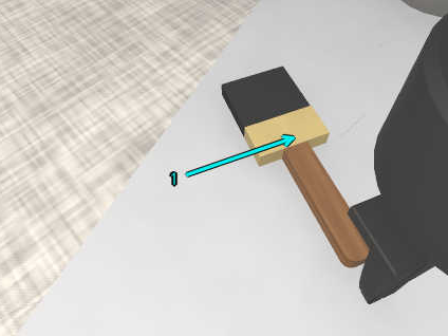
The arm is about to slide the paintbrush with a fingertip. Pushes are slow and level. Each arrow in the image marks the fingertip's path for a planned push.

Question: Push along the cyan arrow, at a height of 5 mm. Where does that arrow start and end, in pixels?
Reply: From (187, 174) to (292, 138)

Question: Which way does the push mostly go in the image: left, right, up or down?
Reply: right

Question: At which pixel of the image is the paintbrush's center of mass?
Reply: (288, 139)

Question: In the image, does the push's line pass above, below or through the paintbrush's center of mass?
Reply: Through it

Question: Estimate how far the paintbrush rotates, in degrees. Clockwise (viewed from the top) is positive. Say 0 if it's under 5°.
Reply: 0
